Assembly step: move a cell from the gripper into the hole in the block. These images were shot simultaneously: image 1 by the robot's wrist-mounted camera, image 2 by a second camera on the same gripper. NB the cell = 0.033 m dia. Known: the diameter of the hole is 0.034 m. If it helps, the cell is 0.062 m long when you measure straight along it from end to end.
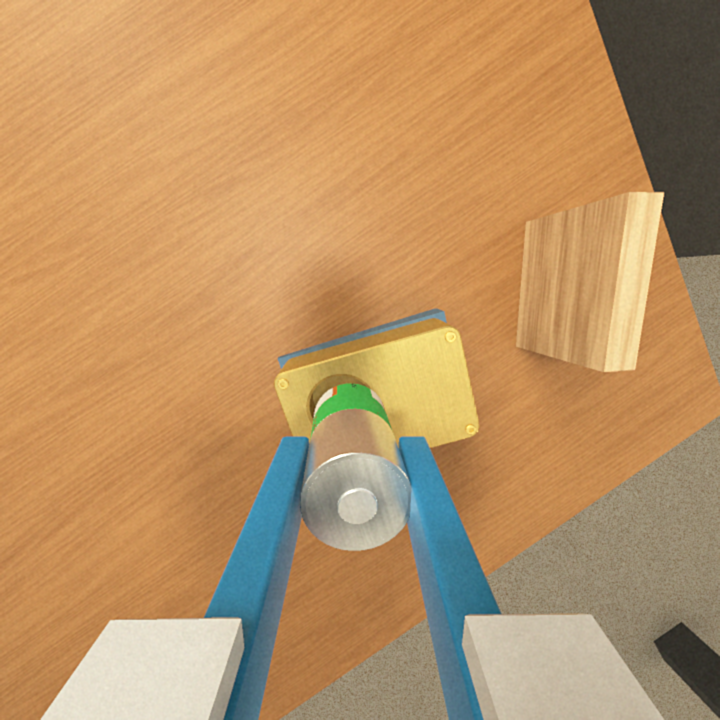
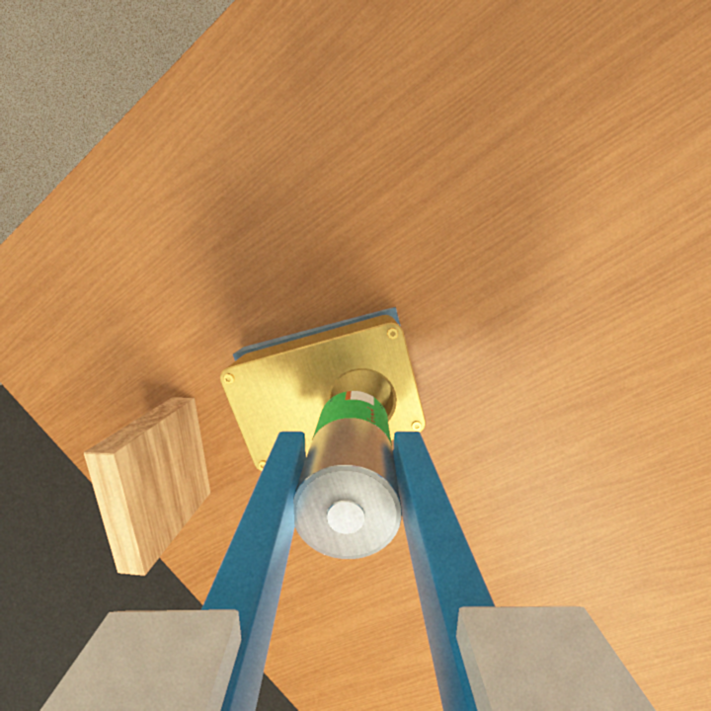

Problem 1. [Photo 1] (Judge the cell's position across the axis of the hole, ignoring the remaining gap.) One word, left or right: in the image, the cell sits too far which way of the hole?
right
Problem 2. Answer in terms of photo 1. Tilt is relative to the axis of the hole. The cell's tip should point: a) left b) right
b
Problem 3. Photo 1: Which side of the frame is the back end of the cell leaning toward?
Right
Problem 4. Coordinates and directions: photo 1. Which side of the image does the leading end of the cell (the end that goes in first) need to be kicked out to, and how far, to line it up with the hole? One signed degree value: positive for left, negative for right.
-2°
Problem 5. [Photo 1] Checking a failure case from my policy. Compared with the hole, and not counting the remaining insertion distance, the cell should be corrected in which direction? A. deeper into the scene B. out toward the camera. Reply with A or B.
A
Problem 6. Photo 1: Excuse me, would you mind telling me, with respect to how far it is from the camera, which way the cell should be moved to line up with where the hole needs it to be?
Farther from the camera
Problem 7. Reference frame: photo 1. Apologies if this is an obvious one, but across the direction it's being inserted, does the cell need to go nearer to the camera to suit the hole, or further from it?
further
